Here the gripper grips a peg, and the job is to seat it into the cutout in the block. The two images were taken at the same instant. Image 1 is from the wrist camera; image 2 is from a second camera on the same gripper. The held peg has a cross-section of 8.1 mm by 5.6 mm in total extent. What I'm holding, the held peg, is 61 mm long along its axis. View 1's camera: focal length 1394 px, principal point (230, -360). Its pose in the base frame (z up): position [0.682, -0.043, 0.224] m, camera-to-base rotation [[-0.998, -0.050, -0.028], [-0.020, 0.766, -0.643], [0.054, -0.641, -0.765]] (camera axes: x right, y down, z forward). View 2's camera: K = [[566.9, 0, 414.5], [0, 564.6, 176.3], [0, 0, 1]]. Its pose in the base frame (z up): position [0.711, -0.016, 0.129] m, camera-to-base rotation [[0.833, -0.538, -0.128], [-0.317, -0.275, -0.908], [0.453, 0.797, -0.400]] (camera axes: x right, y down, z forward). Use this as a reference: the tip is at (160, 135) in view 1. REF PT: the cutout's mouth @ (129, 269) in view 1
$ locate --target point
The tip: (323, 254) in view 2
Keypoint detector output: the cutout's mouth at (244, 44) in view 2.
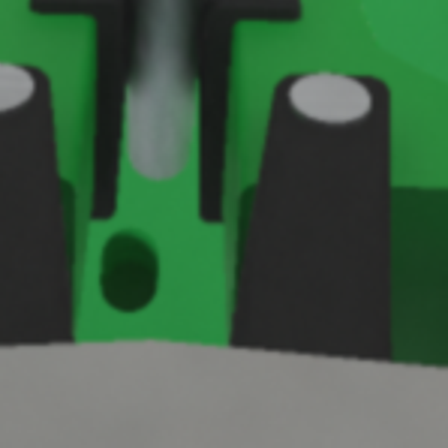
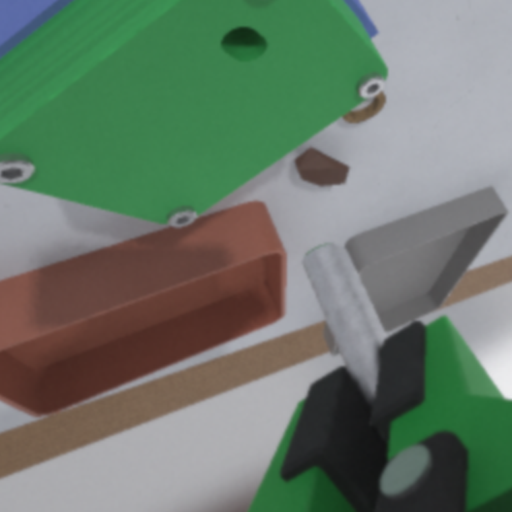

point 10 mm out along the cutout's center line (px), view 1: (129, 241)
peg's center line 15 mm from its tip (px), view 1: (162, 70)
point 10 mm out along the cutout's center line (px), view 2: (264, 86)
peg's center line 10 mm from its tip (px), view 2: (350, 315)
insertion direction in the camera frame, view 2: [-0.45, -0.80, 0.40]
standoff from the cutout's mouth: 41 mm
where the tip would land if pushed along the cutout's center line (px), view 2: (231, 53)
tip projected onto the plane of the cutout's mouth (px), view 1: (154, 270)
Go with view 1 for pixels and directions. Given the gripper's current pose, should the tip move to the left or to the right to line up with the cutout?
left
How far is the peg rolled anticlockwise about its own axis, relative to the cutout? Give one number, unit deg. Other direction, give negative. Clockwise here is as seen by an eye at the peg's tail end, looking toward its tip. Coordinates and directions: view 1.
-1
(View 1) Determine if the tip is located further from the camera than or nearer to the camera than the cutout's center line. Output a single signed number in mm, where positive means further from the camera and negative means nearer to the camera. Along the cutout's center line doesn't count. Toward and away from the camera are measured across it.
0
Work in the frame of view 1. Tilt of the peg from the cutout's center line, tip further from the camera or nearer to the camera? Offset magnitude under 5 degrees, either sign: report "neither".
neither
